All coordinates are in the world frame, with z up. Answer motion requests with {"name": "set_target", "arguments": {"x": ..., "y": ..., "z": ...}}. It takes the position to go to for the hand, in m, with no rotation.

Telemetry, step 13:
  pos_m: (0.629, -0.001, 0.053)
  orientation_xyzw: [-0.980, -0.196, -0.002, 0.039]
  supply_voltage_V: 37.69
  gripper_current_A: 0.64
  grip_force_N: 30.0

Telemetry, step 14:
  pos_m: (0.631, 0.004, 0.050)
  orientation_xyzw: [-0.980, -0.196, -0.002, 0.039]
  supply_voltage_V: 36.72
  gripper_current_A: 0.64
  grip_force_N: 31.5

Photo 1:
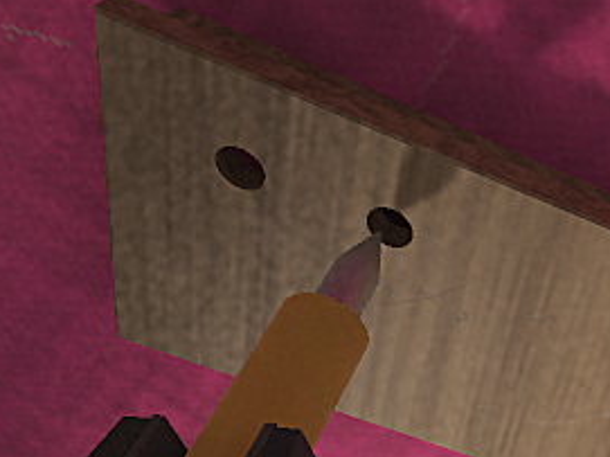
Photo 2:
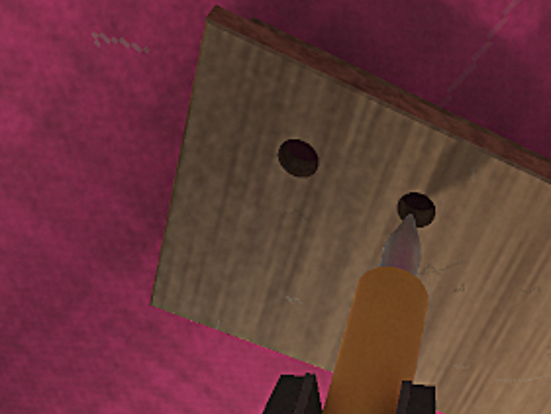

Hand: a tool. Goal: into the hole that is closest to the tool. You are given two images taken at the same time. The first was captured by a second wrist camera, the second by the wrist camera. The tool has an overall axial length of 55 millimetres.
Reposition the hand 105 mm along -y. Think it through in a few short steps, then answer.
Now at (0.631, 0.004, 0.050)
Move by (0.000, -0.105, 0.000)
x: 0.631 + 0.000 = 0.631
y: 0.004 - 0.105 = -0.101
z: 0.050 + 0.000 = 0.050
=> {"name": "set_target", "arguments": {"x": 0.631, "y": -0.101, "z": 0.050}}
